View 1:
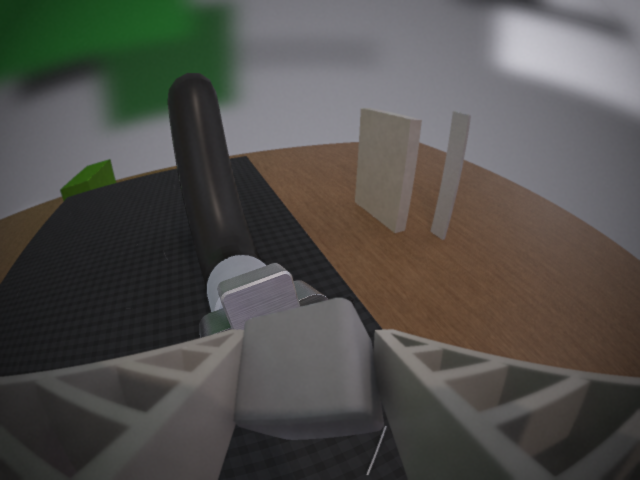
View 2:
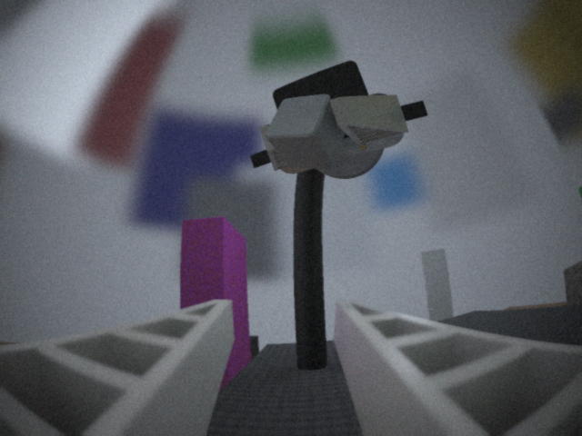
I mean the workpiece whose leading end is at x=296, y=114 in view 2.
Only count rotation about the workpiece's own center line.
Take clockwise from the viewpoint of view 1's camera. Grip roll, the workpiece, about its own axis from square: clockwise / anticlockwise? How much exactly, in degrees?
anticlockwise, 22°
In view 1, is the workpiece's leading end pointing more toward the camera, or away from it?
away
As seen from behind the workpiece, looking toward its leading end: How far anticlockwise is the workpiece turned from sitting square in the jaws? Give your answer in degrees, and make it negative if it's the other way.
+22
